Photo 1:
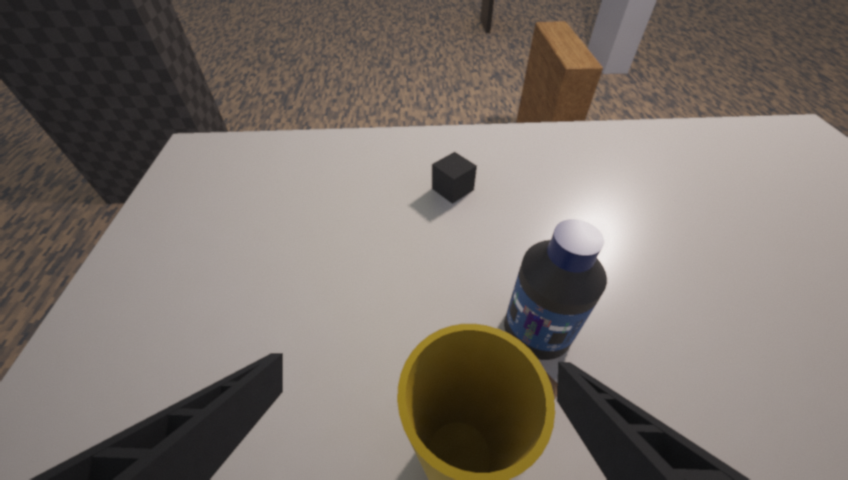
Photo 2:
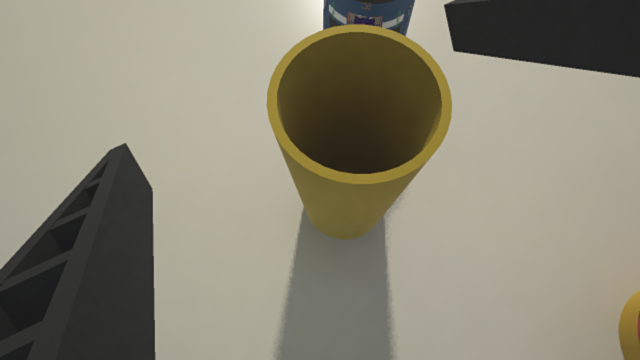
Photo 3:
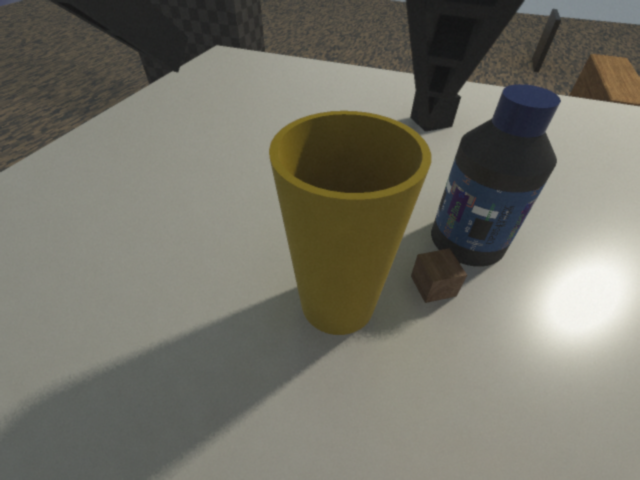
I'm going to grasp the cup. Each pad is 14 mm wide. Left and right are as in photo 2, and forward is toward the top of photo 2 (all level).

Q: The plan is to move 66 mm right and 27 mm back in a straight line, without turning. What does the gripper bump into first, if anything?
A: Nothing
